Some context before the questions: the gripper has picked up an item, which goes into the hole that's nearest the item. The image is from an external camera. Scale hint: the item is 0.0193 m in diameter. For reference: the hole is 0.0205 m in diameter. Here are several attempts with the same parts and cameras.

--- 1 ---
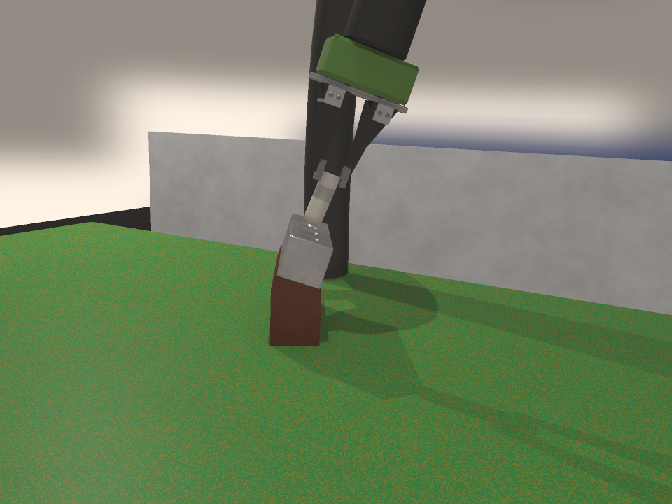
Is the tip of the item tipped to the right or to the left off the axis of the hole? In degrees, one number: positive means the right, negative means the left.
-4.1
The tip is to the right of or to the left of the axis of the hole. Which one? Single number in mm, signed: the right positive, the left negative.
-1.7

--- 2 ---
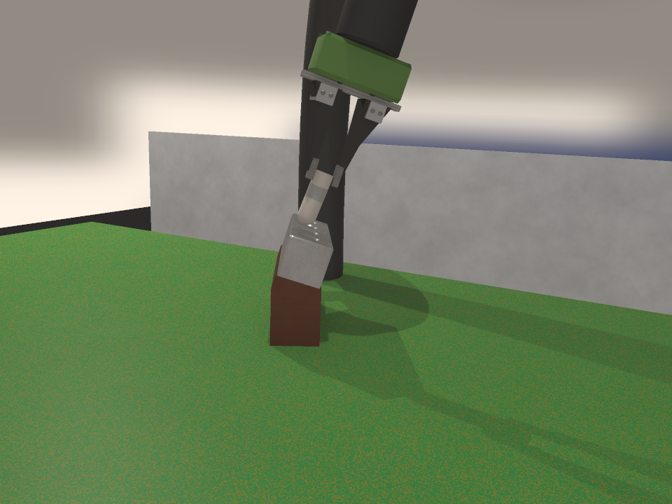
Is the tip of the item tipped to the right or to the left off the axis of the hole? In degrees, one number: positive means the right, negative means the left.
-3.7
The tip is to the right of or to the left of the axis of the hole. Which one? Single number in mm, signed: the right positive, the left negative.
-8.5

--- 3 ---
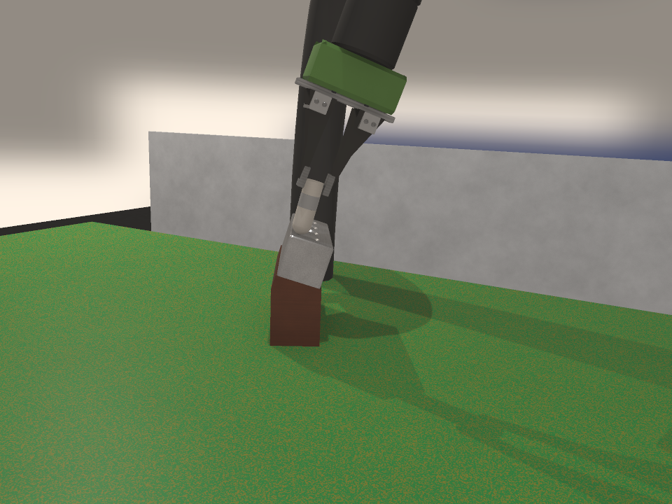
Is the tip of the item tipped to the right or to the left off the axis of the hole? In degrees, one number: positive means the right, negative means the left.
2.2
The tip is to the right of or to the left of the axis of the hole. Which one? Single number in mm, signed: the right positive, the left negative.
-9.4

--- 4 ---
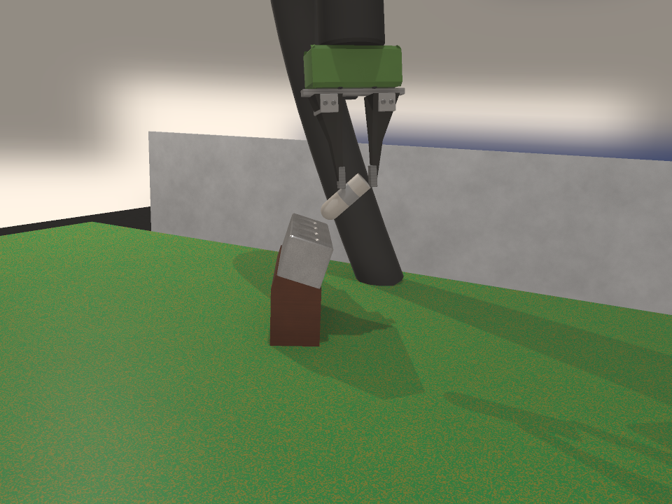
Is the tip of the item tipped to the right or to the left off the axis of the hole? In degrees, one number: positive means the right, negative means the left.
-29.3
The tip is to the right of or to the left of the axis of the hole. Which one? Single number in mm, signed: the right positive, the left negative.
7.9

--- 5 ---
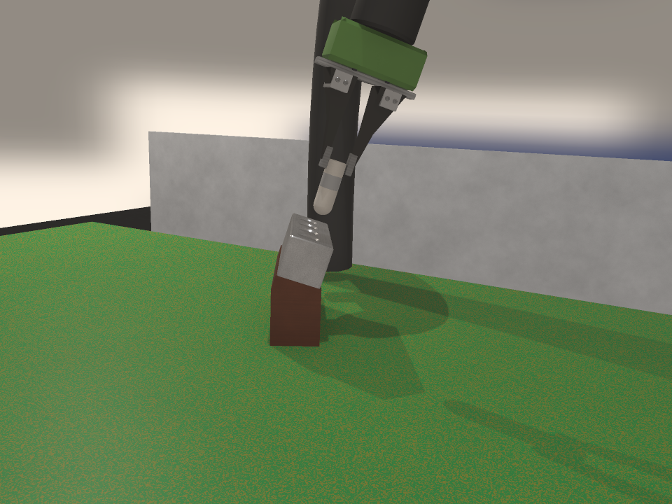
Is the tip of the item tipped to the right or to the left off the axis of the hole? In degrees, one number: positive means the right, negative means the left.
0.7
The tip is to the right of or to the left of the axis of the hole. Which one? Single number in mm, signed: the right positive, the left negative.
4.1

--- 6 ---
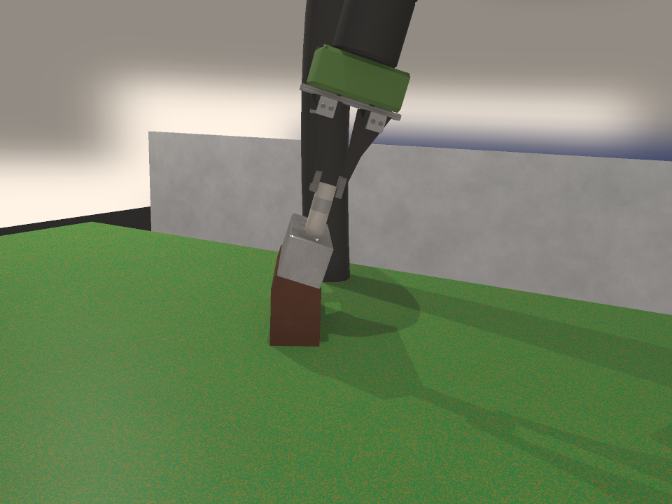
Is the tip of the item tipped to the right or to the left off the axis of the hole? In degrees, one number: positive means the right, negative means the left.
2.6
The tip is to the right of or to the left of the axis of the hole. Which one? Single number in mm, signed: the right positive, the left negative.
3.9

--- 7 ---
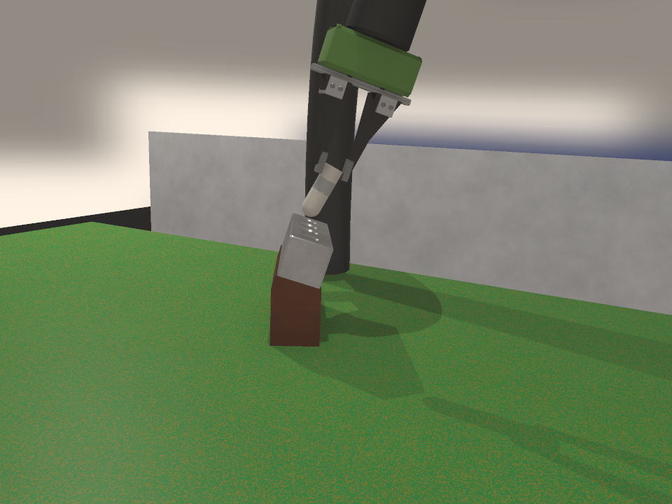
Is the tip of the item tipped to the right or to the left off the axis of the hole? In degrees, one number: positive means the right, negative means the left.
-11.5
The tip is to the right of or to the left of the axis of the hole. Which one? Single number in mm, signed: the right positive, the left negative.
-8.3

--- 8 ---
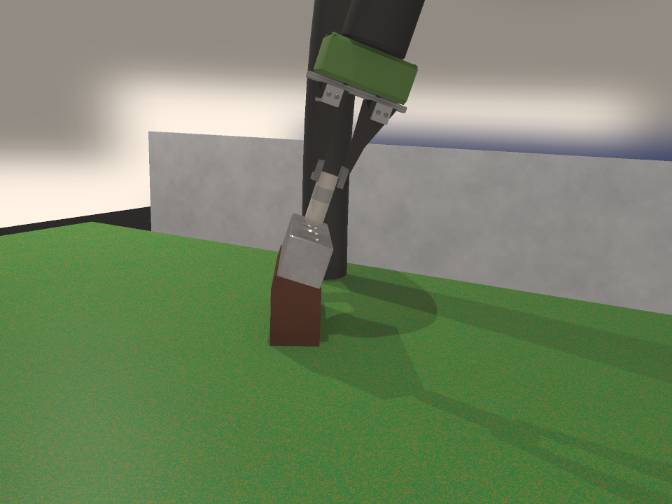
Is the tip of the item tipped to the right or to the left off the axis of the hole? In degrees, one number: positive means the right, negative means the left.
0.0
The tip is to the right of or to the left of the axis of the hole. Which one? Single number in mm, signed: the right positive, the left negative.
0.0
